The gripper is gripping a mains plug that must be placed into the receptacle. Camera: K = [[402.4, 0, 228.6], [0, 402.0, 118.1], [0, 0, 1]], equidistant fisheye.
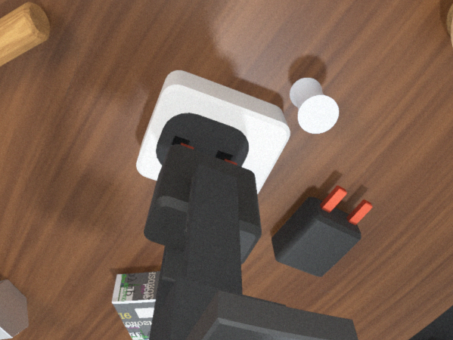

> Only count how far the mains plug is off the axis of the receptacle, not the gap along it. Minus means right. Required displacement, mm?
3 mm
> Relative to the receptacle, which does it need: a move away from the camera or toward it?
toward
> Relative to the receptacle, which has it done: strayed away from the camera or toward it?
away
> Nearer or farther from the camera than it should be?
farther
